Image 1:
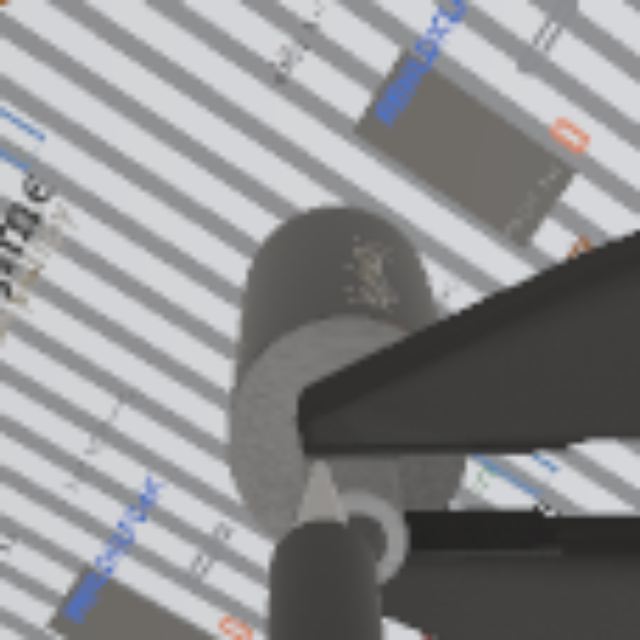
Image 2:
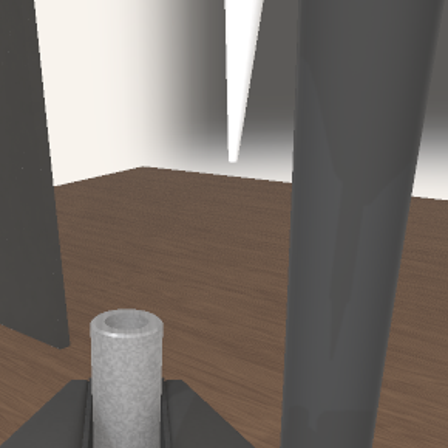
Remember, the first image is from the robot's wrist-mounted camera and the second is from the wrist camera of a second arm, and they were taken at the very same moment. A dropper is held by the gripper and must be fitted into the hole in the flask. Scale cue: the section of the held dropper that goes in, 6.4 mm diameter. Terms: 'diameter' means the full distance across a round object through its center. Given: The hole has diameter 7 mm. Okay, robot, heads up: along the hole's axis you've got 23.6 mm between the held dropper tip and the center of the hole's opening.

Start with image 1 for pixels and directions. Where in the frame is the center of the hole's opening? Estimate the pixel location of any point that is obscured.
(355,543)
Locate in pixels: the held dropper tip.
(320,467)
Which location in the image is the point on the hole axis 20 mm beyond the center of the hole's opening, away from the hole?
(360,609)
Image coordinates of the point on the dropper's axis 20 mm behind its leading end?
(322,536)
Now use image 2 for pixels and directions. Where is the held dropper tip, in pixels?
(232,161)
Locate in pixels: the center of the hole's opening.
(126,321)
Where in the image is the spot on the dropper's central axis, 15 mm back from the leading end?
(240,46)
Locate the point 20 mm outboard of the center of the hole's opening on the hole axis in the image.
(126,191)
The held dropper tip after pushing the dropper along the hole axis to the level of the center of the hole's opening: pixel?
(222,311)
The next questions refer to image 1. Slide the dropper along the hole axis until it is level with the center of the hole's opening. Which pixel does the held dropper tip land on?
(317,400)
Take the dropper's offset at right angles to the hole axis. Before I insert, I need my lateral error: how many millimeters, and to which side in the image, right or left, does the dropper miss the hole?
3.2 mm, left
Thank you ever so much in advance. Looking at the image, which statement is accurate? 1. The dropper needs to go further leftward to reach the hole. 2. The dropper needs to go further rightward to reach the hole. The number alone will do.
2
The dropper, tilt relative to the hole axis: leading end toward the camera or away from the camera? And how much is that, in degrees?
0 deg
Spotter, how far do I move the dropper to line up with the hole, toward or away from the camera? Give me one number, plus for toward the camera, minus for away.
-15.9 mm
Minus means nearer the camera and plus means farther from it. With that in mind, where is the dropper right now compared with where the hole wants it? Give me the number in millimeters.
-15.9 mm
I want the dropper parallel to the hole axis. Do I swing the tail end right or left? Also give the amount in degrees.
0 deg
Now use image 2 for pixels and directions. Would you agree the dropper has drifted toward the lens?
No
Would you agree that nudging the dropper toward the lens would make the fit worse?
No
